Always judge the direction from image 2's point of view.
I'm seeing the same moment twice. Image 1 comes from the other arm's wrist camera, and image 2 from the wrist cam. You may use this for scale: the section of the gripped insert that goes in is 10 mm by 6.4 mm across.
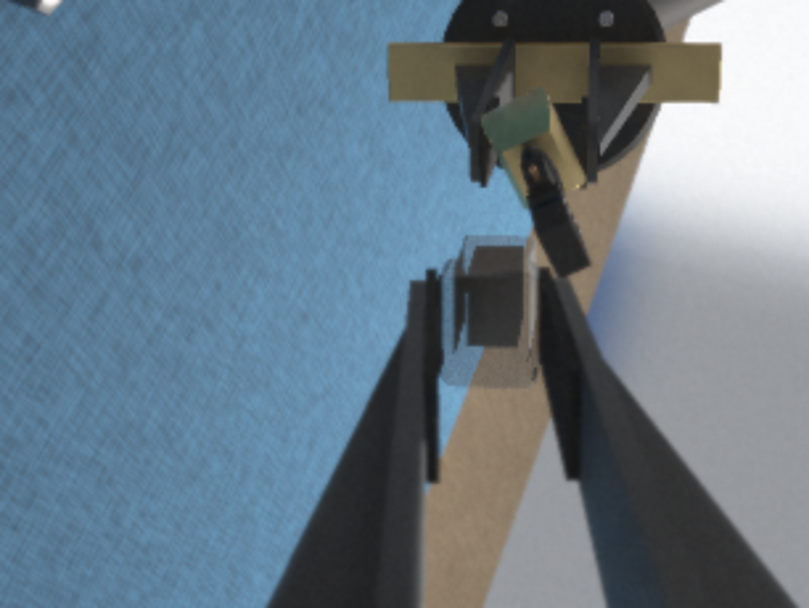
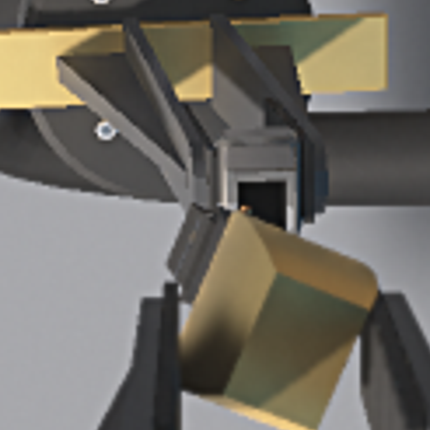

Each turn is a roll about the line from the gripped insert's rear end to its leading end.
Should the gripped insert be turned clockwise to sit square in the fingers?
no
